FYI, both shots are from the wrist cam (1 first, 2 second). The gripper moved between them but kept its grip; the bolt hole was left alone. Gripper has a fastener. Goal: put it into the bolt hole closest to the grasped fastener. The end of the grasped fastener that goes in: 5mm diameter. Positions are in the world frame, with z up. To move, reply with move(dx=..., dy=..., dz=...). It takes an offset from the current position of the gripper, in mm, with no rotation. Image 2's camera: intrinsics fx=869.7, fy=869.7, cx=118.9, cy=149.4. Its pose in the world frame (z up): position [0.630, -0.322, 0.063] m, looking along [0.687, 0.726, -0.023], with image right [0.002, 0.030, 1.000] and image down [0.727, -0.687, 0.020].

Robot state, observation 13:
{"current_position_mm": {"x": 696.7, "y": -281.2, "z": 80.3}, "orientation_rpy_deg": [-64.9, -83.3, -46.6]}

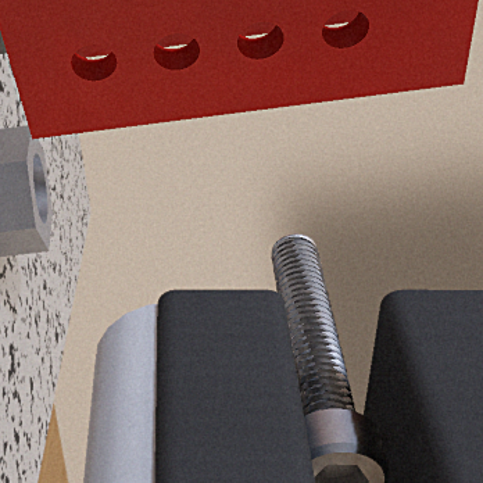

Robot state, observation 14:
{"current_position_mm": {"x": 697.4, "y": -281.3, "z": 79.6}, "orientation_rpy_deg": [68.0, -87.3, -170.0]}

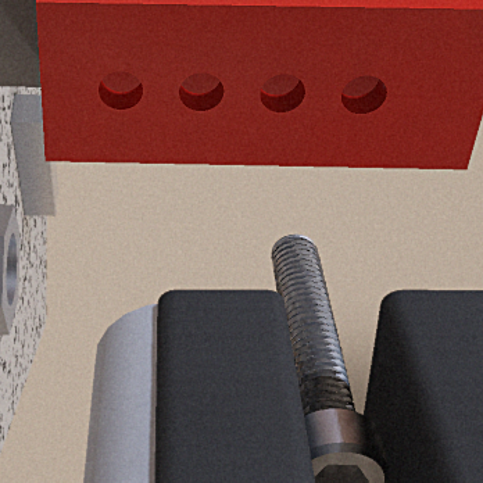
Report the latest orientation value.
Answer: [68.0, -87.3, -170.0]

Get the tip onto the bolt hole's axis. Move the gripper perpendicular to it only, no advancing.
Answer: move(dx=1.3, dy=-0.2, dz=3.2)

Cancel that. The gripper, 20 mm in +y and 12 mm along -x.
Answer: move(dx=-12.0, dy=20.0, dz=0.0)
